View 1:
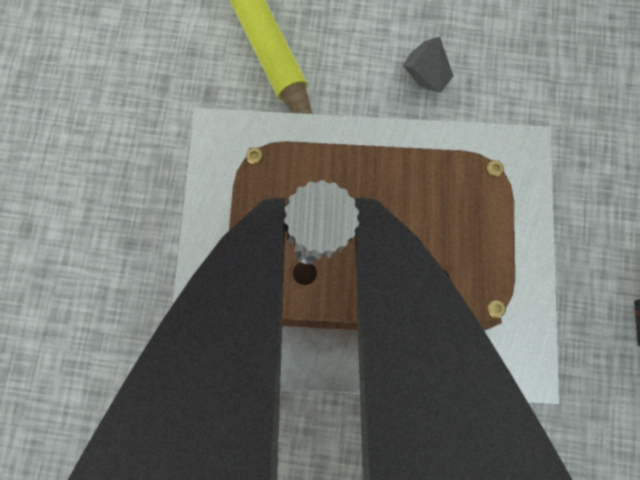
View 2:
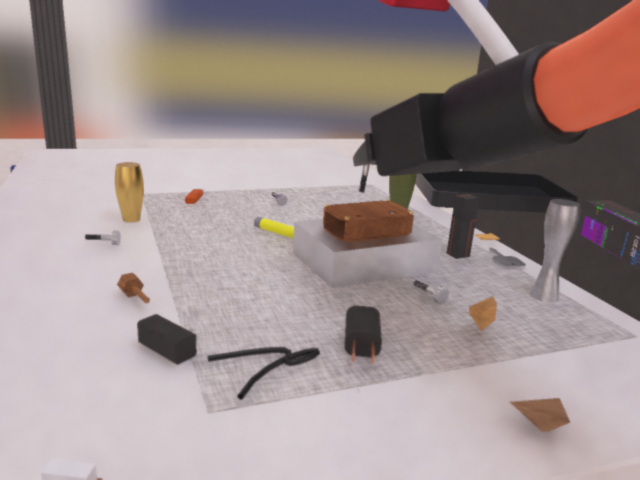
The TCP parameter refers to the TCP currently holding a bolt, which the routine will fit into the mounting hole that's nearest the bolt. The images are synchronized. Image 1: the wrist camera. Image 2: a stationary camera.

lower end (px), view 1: (307, 252)
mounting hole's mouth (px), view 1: (304, 272)
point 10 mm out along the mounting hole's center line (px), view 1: (303, 265)
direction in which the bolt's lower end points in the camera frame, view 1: [-0.11, 0.23, 0.97]
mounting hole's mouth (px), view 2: (359, 215)
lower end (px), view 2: (361, 192)
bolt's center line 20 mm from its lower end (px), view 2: (365, 170)
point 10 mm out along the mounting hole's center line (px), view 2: (359, 204)
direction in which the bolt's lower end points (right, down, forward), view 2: [-0.15, 0.94, 0.31]
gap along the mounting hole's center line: 22 mm
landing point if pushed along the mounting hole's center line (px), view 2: (359, 214)
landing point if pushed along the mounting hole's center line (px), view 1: (308, 269)

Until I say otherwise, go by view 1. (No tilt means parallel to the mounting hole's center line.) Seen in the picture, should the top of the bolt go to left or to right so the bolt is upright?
left

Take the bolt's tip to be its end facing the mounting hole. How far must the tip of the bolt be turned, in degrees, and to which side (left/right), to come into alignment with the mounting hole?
6 degrees, right

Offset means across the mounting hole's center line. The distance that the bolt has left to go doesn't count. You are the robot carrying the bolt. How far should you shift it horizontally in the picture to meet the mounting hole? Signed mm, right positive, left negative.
-1 mm

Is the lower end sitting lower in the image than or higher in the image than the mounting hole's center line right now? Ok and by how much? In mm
higher, 1 mm

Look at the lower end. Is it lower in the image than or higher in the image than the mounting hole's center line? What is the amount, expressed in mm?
higher, 1 mm

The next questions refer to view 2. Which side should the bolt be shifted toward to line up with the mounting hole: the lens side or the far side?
the lens side

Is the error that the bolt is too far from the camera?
Yes
